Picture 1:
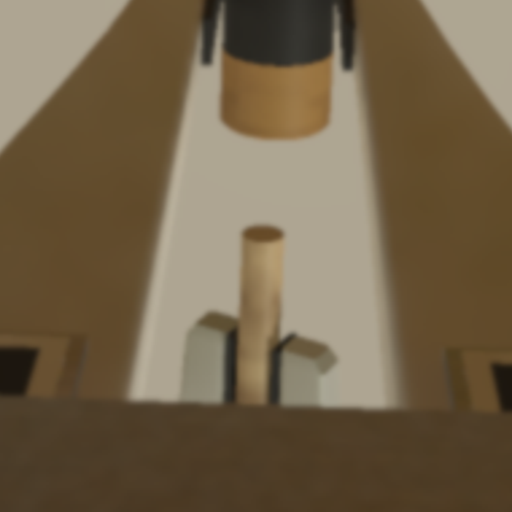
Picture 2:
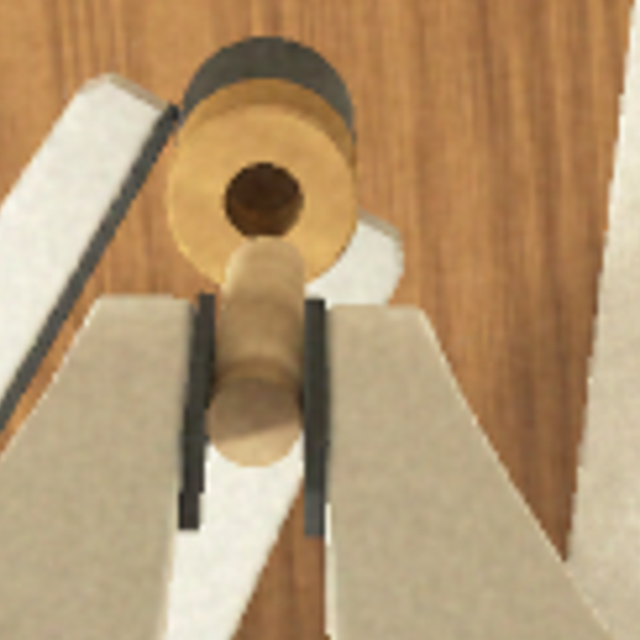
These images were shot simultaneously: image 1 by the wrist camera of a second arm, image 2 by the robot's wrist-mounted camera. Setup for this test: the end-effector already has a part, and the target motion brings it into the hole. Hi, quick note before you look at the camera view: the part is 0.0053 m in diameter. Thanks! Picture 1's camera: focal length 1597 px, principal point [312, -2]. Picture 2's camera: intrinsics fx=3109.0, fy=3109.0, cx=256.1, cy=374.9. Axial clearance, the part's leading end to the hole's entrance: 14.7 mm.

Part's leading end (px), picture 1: [263, 233]
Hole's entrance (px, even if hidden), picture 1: [274, 120]
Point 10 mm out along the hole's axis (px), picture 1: [272, 195]
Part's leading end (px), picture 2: [266, 276]
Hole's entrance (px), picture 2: [263, 202]
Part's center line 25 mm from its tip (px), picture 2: [255, 405]
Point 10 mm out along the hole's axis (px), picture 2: [262, 238]
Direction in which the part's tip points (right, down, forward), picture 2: [0.03, -0.32, 0.95]
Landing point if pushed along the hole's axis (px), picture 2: [268, 220]
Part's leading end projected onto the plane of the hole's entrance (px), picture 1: [267, 122]

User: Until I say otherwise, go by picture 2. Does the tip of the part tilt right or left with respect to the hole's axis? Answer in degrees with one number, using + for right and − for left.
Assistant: 1

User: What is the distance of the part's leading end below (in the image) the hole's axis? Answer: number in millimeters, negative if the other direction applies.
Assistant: 1.3

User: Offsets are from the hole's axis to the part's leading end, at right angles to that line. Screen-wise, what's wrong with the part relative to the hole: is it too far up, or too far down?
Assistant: It's too far down on the screen.
